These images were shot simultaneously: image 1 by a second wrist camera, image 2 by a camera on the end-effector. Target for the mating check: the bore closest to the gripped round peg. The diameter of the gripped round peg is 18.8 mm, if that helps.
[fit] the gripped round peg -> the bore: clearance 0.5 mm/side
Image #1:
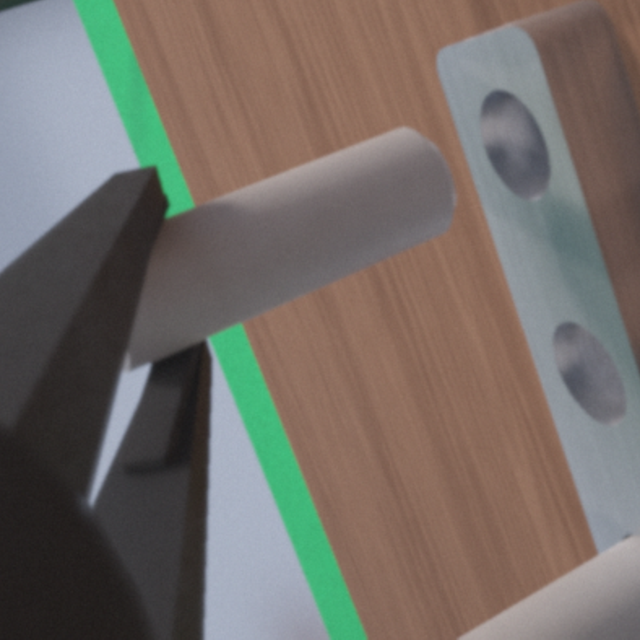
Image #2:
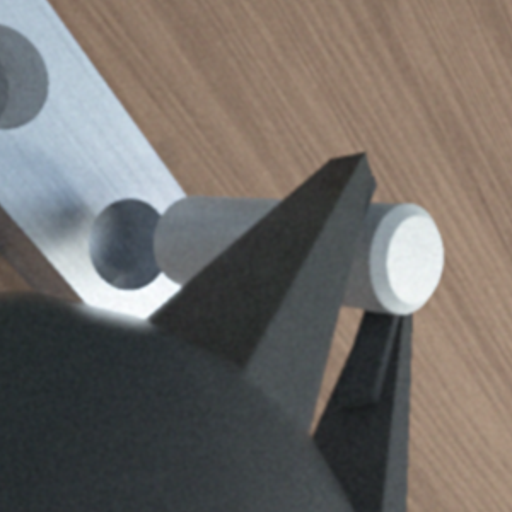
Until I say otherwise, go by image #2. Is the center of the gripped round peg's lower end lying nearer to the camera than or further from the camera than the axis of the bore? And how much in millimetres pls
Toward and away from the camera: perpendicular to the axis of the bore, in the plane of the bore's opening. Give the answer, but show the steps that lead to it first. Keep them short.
Image #2: tip at (187, 241), bore at (131, 244)
Image #1: tip at (429, 178), bore at (513, 145)
Let g be the gap along the axis, d the offset away from image #2's camera, and s the offset downward in image #2
s ≈ -0.7 mm
In image #2 it looks 10.5 mm out along the axis: 0.6 g + 0.8 d = 10.5
In image #1 it looks 14.6 mm out along the axis: 0.87 g + 0.31 d - 0.38 s = 14.6
Solving: g = 16.1 mm, d = 1.0 mm
Answer: 1.0 mm further
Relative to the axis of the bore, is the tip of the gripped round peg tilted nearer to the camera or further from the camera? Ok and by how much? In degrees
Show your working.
If it were straight, the gripped round peg would be seen about 40° from end-on
It's seen about 37° from end-on
Its tail end leans 40 - 37 = 3° nearer to the camera, so its tip points further from the camera
Answer: 3 degrees further
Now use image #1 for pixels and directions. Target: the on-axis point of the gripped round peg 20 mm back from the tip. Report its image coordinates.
(325, 220)
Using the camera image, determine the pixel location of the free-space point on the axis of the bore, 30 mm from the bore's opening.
(359, 210)
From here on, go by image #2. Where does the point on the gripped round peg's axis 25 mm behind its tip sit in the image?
(273, 248)
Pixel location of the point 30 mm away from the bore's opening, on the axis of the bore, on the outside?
(231, 244)
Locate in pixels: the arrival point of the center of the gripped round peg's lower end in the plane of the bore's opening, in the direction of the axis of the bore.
(136, 241)
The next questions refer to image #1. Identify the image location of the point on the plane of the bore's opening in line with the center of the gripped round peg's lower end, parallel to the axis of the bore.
(509, 144)
